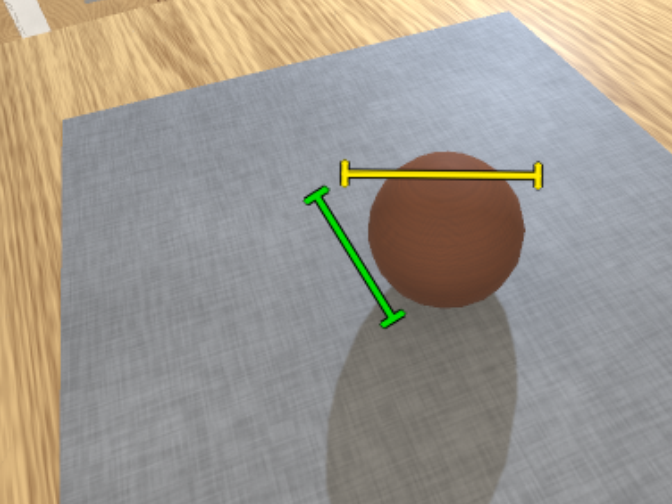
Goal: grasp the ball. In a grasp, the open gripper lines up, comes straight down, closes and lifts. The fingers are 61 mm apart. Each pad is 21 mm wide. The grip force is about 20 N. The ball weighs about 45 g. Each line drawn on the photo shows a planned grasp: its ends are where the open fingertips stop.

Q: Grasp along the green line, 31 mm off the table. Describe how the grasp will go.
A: A finger catches its edge, and pushes it aside.
